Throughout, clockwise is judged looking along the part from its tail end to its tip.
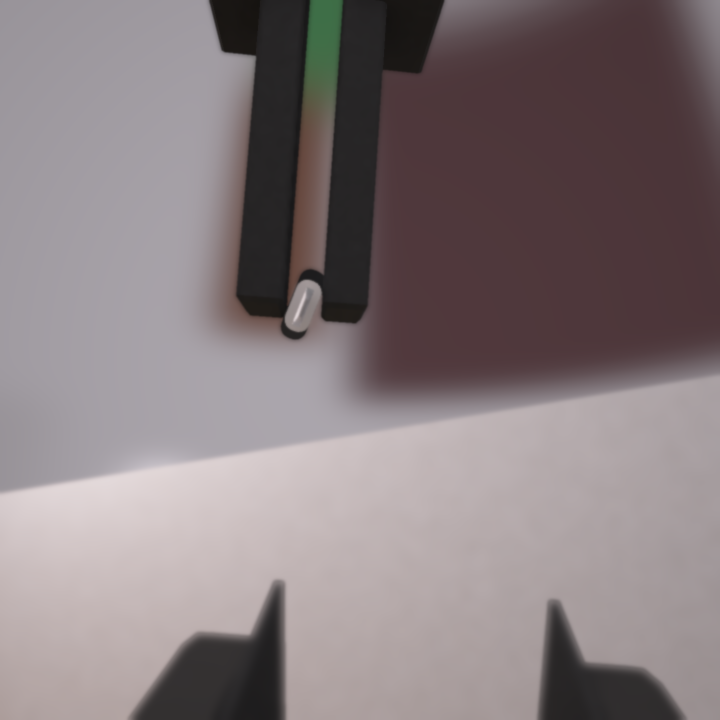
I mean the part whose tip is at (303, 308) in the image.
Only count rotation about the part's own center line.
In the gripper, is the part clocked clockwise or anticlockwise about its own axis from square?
Anticlockwise
